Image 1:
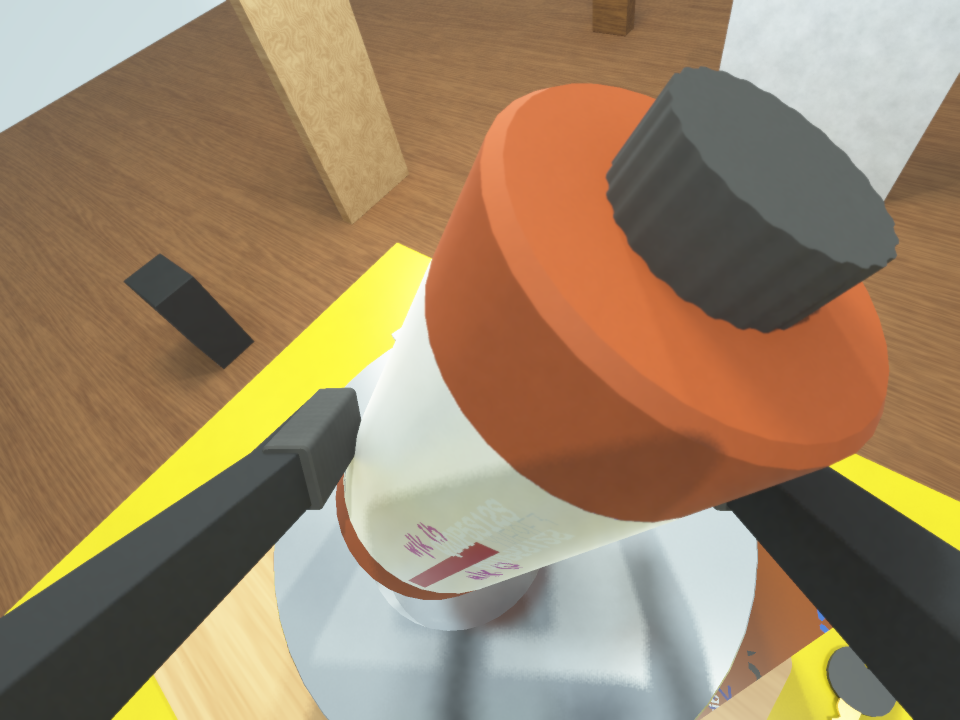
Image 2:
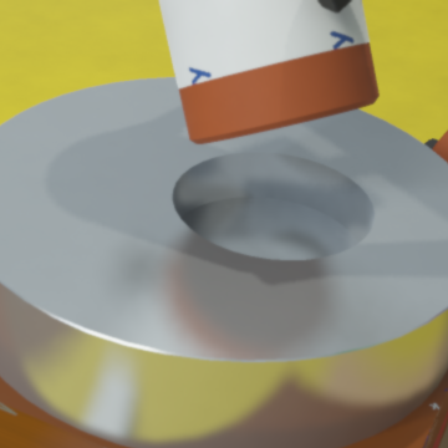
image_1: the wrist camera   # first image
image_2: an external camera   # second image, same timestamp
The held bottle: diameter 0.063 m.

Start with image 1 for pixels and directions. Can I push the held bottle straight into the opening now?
No. Swing the held bottle's rear end 32° left and 2° up in the image, pivoting on its leading end. Then push it straight in.
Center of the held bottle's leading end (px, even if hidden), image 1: (431, 497)
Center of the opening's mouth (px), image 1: (455, 526)
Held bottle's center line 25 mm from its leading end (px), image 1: (456, 473)
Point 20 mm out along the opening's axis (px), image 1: (442, 510)
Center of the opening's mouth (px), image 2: (272, 202)
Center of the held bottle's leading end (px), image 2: (284, 124)
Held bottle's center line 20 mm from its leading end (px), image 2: (271, 63)
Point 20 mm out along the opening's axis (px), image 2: (280, 151)
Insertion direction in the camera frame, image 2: [-0.03, 0.79, 0.61]
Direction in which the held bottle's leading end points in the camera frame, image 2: [0.23, 0.96, 0.16]
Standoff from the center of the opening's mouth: 31 mm
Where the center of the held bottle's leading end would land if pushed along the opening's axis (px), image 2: (271, 204)
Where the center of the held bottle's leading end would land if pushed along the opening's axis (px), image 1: (453, 523)
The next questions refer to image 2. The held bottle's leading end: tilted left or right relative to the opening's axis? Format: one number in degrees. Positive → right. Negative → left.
20
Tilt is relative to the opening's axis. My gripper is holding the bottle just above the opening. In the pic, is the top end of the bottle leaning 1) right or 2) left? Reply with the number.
2
